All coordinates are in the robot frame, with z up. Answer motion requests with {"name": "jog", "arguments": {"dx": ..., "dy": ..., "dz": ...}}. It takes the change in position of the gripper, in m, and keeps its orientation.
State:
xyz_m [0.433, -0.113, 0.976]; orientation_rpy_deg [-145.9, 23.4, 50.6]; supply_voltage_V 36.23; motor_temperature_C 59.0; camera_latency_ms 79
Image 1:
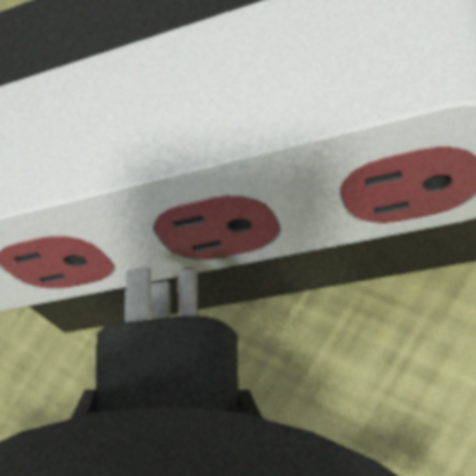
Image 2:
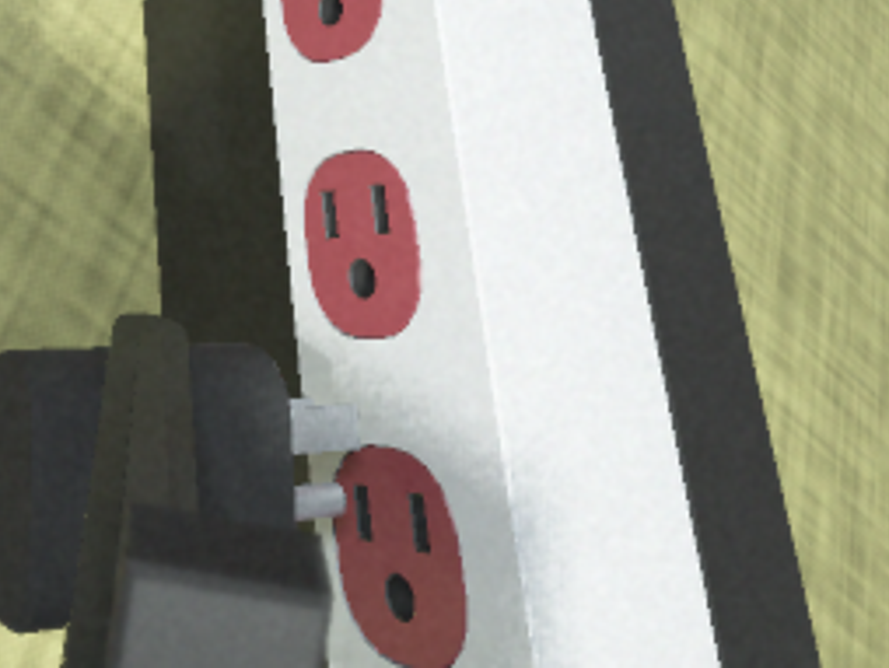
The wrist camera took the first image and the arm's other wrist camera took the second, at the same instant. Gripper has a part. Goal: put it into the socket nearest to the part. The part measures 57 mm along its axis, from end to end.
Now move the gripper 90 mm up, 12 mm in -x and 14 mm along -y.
{"name": "jog", "arguments": {"dx": -0.012, "dy": -0.014, "dz": 0.090}}
